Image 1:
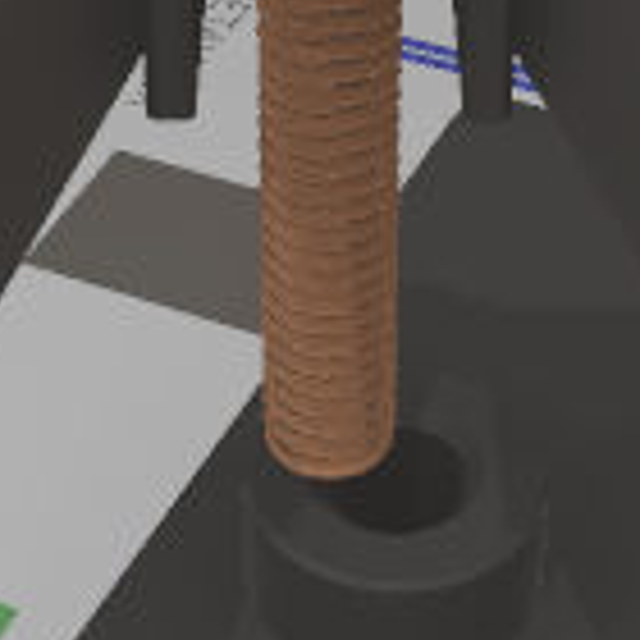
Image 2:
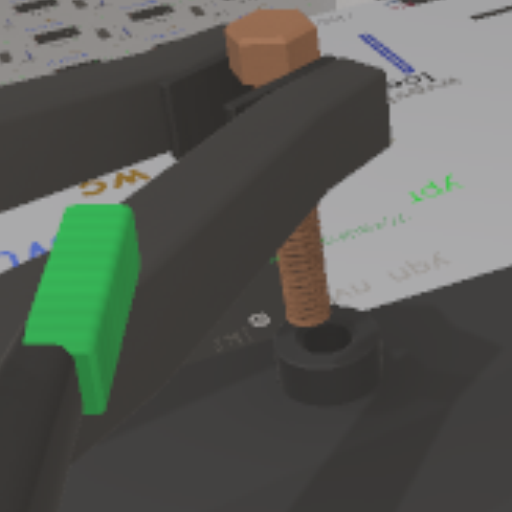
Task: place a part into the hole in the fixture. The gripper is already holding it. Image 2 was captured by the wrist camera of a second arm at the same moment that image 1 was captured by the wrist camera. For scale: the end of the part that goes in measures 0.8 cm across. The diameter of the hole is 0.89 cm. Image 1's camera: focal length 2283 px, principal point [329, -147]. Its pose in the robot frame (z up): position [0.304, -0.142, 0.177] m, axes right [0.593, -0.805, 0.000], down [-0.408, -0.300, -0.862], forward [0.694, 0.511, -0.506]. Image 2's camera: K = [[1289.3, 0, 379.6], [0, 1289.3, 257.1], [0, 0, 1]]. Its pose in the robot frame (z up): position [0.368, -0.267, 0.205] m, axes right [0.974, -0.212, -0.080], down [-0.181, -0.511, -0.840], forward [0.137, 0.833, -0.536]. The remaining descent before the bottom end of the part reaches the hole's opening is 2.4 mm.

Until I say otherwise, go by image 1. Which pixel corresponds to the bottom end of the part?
[329, 434]
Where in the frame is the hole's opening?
[396, 467]
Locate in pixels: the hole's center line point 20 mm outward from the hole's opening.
[401, 208]
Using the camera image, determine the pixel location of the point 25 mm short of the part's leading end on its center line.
[329, 99]
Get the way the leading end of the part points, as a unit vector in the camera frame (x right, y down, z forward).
[0.00, 0.86, 0.51]
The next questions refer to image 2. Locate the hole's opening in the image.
[326, 334]
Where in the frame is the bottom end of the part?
[308, 314]
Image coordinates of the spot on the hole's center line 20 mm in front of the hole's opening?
[313, 236]
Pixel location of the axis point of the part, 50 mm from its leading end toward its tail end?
[272, 47]
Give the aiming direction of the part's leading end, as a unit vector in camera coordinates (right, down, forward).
[0.08, 0.84, 0.54]
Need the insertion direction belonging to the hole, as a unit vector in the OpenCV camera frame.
[0.08, 0.84, 0.54]
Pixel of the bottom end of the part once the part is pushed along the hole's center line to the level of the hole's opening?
[310, 326]
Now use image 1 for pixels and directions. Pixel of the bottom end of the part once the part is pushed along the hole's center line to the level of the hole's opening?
[329, 464]
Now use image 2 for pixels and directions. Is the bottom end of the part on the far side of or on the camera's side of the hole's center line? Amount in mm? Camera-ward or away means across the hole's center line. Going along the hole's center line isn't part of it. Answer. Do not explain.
Far side, 3 mm
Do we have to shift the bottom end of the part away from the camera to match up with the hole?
No
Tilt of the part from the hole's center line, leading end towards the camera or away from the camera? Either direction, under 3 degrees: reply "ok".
ok
